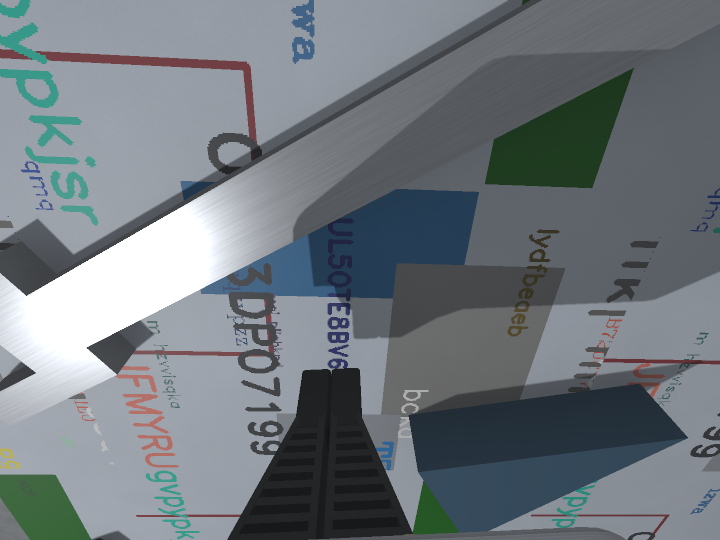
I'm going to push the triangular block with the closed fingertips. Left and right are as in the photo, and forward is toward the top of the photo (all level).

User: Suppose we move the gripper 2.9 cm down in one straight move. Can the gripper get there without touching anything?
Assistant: No

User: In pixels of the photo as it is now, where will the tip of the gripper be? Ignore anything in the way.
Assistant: [335, 332]
